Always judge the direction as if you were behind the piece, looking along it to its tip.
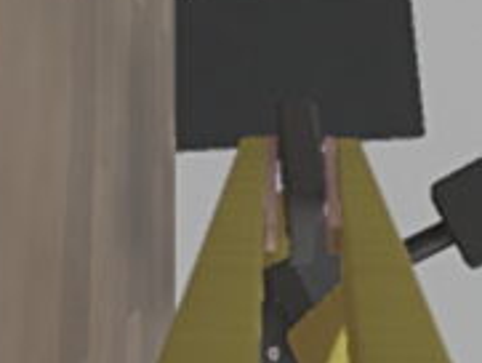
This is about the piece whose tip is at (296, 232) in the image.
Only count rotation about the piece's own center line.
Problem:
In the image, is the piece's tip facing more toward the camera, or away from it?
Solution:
Away

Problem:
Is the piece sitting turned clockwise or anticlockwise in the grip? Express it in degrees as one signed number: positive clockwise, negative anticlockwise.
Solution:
-7
